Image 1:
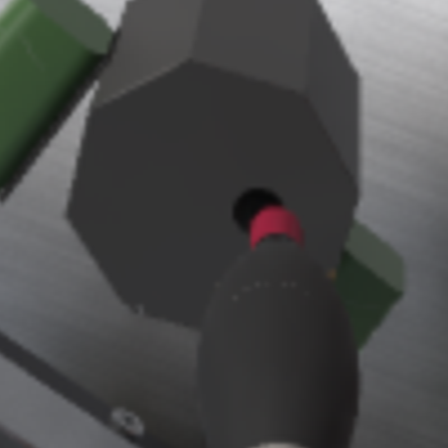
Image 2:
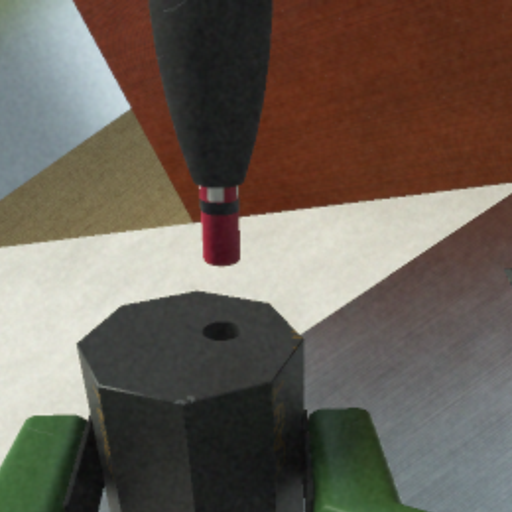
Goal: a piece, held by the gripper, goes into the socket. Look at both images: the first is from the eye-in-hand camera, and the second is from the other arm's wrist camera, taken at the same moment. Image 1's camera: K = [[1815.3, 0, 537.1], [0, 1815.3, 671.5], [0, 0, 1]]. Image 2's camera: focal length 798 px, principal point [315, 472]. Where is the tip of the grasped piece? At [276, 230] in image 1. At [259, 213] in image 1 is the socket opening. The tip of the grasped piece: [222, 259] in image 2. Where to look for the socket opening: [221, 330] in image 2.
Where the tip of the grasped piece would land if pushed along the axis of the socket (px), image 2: [226, 321]
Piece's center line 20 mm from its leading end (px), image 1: [277, 312]
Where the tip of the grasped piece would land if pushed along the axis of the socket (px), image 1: [279, 196]
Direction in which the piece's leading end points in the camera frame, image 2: [-0.03, 0.80, 0.59]
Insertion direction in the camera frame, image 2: [-0.01, 0.78, 0.62]

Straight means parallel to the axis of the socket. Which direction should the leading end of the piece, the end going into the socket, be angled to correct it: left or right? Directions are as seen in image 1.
right

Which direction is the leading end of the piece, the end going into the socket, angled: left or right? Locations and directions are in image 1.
left
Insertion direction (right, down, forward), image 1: [-0.08, -0.58, 0.81]
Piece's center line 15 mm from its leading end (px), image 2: [217, 142]
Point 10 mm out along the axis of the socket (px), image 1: [255, 251]
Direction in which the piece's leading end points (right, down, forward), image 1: [-0.12, -0.57, 0.81]

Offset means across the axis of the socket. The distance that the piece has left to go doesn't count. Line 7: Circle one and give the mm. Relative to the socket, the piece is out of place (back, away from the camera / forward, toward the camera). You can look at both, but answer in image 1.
Forward, toward the camera, 2 mm

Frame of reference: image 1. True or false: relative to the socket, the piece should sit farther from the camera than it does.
True

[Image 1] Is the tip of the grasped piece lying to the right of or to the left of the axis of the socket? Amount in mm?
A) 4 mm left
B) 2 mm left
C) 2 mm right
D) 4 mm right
C

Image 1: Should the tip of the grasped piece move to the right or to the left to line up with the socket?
Left
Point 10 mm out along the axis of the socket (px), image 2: [217, 262]

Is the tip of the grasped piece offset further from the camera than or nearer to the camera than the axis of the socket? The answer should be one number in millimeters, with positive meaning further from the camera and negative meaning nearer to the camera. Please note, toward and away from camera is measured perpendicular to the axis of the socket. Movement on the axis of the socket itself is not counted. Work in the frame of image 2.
3
